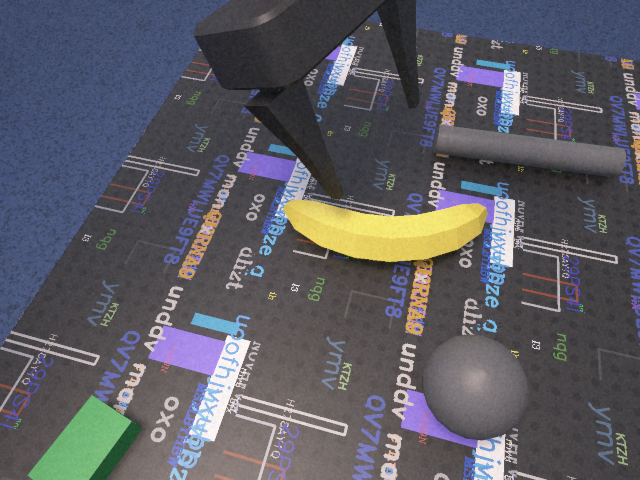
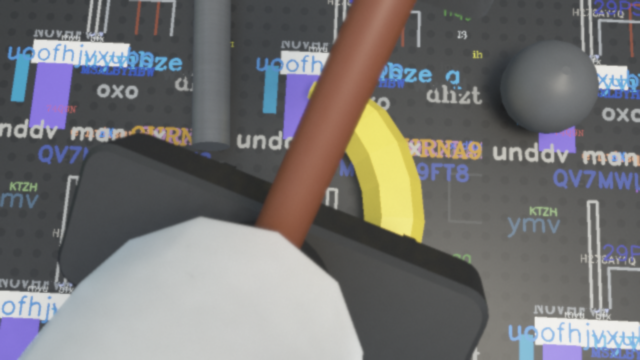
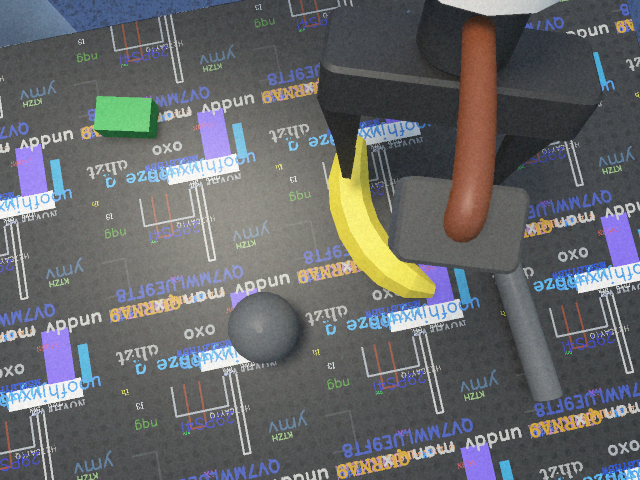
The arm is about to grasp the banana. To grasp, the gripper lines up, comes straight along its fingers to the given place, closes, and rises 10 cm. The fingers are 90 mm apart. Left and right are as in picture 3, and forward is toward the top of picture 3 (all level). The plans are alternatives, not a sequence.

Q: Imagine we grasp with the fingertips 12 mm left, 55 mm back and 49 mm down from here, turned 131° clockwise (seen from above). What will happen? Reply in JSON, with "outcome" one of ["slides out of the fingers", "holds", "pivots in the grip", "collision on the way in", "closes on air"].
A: {"outcome": "holds"}

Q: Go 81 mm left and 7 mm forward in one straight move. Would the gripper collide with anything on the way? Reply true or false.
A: false

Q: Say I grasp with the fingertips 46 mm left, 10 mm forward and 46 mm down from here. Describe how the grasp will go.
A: It's held firmly, and lifts cleanly.

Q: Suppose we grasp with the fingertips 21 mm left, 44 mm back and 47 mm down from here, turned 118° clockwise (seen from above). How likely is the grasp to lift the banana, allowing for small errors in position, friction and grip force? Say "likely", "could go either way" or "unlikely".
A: likely

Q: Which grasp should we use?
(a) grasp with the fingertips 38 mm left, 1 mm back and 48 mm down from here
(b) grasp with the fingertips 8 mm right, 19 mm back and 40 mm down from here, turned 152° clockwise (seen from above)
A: (a)
